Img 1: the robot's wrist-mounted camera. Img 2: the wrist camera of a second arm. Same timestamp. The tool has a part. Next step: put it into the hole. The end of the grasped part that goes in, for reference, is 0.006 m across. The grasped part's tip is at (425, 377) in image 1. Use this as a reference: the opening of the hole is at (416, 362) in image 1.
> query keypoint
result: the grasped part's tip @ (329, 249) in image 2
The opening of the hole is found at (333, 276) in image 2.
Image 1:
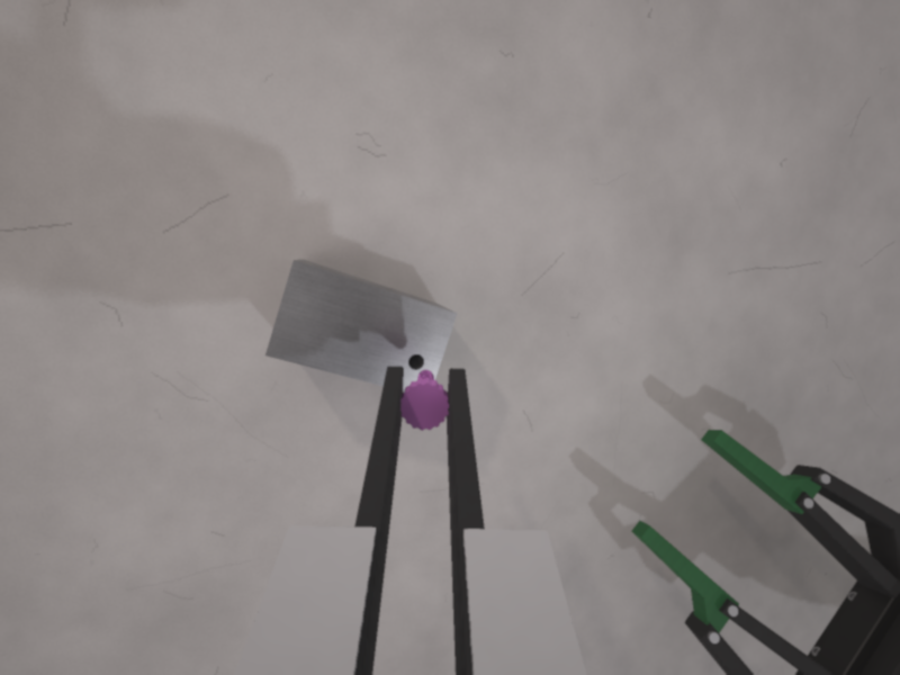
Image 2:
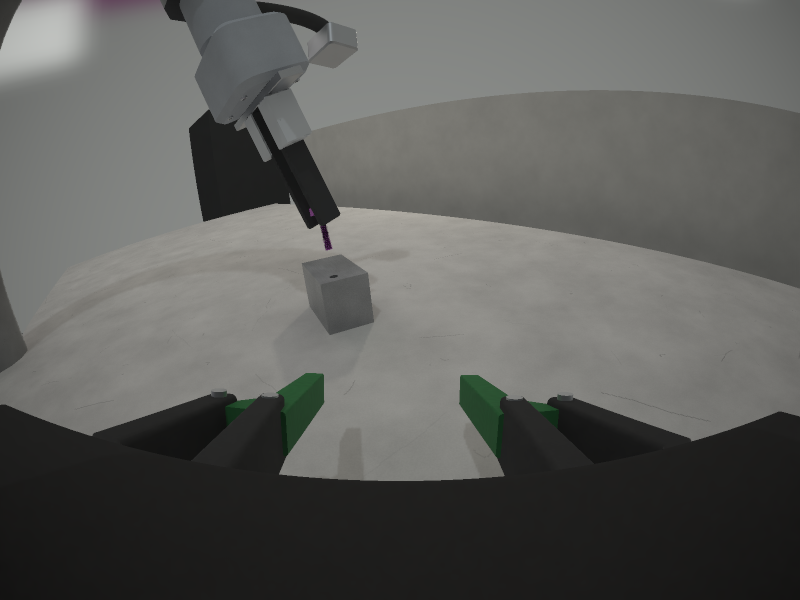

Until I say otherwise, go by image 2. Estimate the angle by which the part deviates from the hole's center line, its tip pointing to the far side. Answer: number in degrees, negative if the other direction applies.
-10

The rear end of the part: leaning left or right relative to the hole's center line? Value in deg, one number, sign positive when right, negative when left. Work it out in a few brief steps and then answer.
Tip at (329, 249)
10 mm back along its center line: (325, 236)
If it were straight, that would be at (327, 236)
The difference has a component of 1.4 px left
At about 1.37 px/mm, that's 1.4 / 1.37 = 1.0 mm
Its rear end leans asin(1.0 / 10) = 6° that way, so its tip points right
So: -6
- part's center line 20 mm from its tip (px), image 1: (425, 393)
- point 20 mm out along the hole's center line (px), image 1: (425, 374)
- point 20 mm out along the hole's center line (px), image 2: (329, 251)
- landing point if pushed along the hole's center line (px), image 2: (333, 276)
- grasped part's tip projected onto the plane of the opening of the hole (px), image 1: (416, 363)
